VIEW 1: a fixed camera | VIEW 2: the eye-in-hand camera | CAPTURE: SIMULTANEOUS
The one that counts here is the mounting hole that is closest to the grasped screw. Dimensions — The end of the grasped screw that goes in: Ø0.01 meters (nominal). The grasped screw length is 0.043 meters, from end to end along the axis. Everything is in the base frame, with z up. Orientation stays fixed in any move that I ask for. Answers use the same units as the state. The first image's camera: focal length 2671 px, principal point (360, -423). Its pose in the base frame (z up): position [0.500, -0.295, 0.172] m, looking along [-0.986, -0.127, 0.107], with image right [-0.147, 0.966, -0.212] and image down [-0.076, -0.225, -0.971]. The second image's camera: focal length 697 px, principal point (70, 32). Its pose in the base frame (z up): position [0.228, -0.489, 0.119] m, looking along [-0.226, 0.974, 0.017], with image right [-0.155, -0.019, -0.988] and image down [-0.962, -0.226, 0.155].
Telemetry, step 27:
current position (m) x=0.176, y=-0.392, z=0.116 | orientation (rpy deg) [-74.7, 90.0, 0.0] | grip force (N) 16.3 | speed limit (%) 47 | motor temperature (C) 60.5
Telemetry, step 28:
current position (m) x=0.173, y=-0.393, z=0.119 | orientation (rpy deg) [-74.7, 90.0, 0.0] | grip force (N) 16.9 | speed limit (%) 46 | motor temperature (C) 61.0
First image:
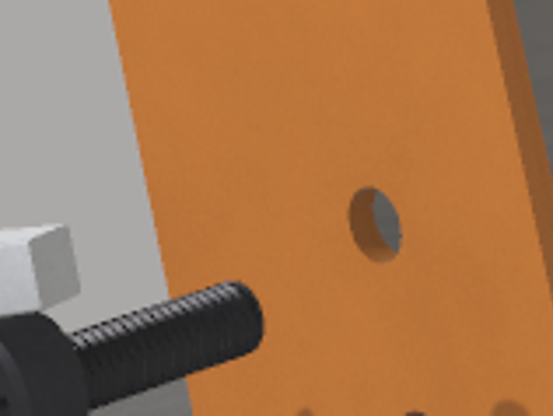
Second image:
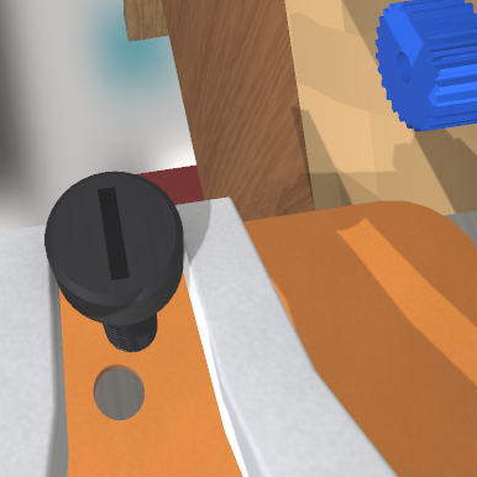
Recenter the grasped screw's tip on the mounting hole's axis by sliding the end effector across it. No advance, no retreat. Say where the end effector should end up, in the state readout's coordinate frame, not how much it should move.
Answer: x=0.170, y=-0.397, z=0.124

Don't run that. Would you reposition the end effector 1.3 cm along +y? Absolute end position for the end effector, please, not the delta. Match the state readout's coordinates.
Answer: x=0.173, y=-0.380, z=0.119

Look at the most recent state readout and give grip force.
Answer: 16.9 N
